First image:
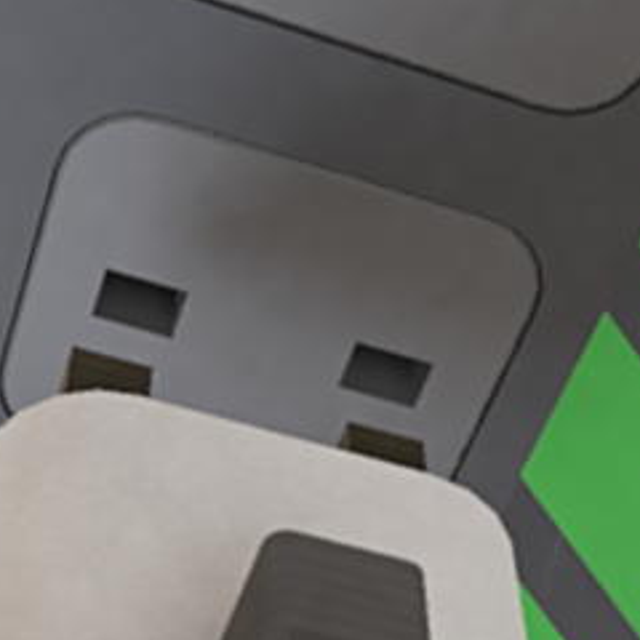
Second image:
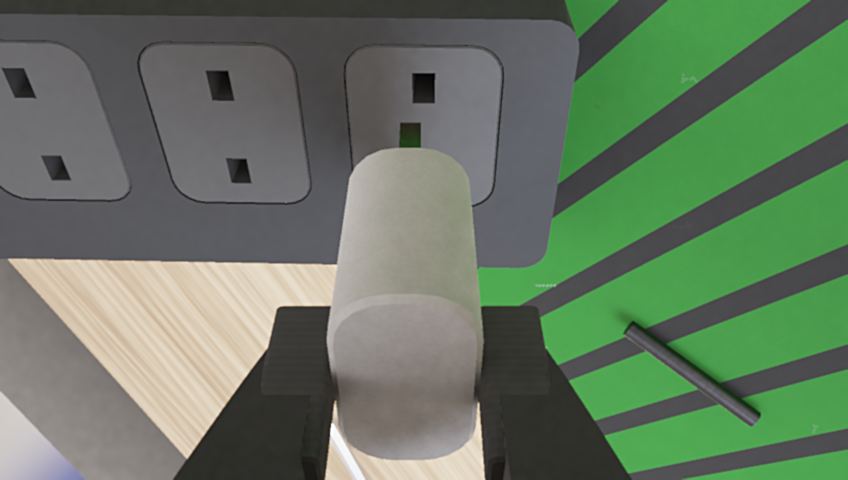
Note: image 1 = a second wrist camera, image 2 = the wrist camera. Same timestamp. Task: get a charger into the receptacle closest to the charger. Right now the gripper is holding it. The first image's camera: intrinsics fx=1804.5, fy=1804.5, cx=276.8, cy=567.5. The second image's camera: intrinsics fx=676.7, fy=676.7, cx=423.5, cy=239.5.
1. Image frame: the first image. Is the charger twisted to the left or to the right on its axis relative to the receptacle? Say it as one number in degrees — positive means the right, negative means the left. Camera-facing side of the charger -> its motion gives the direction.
0.0
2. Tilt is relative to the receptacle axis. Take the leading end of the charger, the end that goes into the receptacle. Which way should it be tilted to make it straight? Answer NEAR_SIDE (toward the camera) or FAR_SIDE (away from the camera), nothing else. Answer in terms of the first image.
FAR_SIDE
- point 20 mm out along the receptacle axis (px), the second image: (420,187)
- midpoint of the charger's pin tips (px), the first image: (243,410)
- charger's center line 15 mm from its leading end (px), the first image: (240,532)
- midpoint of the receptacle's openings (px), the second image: (423,133)
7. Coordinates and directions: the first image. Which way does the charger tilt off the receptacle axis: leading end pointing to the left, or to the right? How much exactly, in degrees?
left, 0.5 degrees
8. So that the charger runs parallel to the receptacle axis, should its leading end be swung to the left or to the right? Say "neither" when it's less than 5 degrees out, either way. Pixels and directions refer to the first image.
neither
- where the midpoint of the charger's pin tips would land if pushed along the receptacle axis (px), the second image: (414,141)
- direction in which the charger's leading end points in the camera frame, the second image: [0.00, -0.65, 0.76]
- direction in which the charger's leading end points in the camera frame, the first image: [0.00, -0.65, 0.76]
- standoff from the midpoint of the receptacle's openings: 14.9 mm
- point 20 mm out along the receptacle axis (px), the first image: (260,477)
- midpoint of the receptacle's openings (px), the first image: (264,340)
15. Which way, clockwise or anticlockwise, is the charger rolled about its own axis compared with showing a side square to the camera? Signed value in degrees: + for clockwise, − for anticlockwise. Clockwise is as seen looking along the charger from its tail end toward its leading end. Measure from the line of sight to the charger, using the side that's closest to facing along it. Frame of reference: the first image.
16.6
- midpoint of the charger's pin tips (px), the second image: (411,181)
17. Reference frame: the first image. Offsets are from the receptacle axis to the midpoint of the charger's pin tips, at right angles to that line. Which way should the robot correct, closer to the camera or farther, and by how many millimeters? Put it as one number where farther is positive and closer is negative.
+2.7 mm
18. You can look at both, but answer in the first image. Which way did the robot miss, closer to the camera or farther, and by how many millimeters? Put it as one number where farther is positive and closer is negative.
-2.7 mm
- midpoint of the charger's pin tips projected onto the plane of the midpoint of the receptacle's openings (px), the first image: (247,312)
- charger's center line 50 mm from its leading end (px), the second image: (406,373)
